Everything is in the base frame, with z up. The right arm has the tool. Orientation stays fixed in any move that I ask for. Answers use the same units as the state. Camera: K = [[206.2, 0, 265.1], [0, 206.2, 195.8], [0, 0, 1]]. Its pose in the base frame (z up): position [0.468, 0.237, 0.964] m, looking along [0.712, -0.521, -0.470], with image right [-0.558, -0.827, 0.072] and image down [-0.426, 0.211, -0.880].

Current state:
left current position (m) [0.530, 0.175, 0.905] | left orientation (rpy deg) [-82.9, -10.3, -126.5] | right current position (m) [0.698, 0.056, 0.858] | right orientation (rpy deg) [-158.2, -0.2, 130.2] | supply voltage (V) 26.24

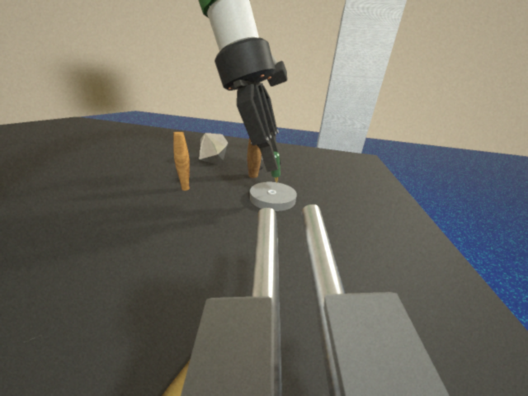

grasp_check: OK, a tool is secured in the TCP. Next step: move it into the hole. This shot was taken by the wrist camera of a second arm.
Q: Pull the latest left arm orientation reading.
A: [-82.9, -10.3, -126.5]
